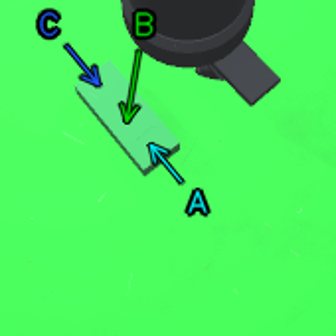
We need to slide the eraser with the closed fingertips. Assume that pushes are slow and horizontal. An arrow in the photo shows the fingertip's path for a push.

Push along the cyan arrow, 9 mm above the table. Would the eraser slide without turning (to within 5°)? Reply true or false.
true
